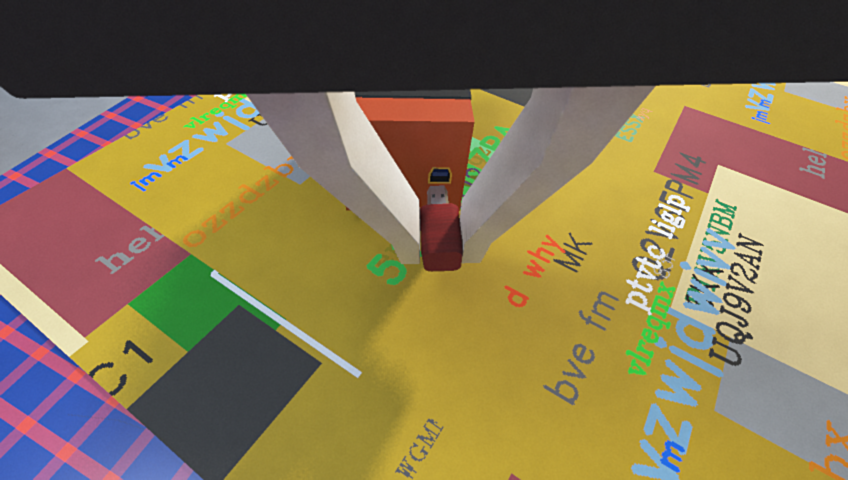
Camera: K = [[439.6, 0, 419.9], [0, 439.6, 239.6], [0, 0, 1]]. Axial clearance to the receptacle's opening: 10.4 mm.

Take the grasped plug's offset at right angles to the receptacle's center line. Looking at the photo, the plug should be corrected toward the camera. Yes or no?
No

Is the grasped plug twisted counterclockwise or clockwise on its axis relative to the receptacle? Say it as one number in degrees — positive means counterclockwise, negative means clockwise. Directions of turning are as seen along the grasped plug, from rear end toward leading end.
3.9
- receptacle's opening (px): (440, 175)
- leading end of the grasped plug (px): (437, 191)
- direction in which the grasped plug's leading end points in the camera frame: [-0.03, -0.78, 0.62]
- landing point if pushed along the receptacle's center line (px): (435, 174)
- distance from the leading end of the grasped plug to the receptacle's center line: 2.1 mm
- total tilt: 0.3°
